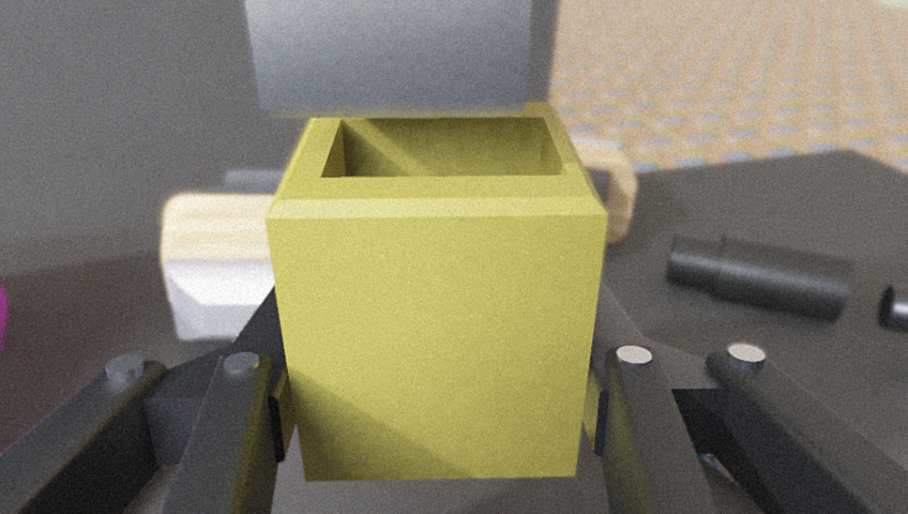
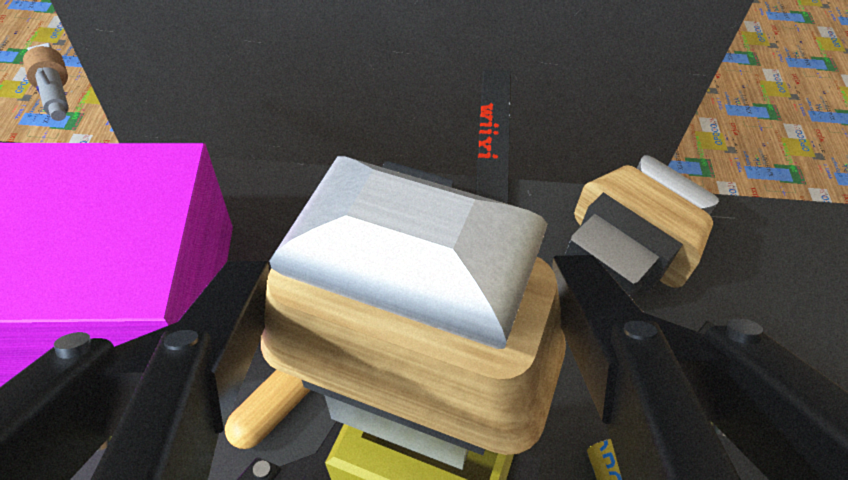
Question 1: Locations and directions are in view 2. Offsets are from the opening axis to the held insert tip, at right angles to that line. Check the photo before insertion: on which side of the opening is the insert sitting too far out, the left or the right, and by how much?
The left, 6 mm
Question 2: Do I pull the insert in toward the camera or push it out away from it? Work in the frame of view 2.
Pull it in toward the camera, 1 mm.
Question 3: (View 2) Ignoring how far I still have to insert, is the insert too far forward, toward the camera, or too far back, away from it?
It's too far back.
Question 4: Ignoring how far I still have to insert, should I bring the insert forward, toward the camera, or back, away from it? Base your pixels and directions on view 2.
I should bring it forward.
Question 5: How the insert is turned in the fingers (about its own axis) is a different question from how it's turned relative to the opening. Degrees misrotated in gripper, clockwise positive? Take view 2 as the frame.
+23°
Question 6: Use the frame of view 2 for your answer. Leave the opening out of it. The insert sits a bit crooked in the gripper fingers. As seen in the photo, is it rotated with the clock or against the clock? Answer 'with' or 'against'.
with
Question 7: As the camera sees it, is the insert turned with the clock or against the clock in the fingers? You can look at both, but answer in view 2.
with
